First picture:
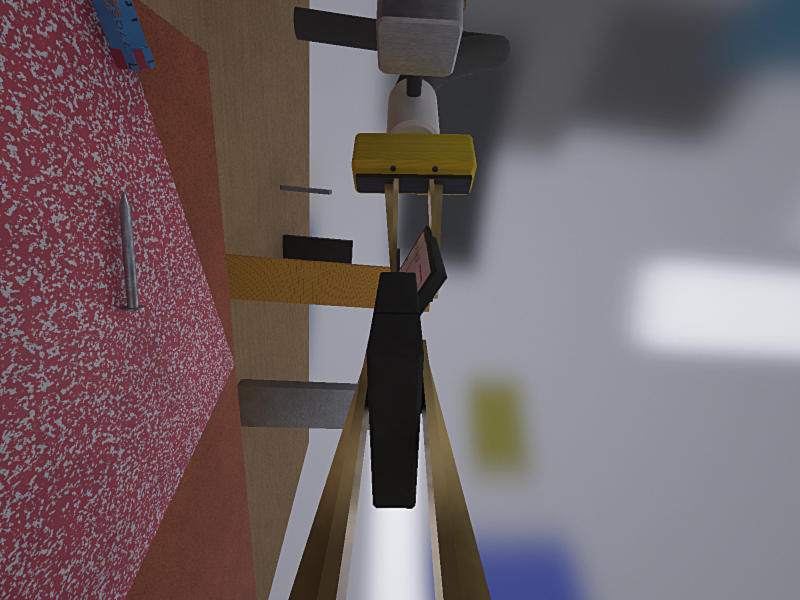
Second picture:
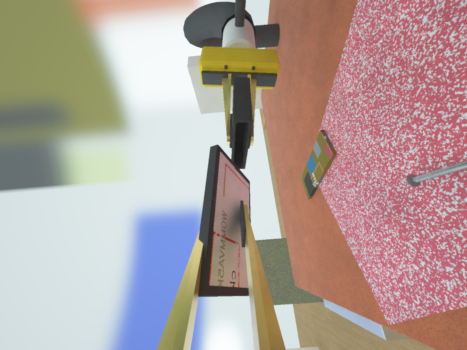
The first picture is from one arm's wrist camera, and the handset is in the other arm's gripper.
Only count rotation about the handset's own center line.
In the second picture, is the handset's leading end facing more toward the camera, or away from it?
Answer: away
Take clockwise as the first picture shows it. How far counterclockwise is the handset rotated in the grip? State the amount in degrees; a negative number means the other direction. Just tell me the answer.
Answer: -29
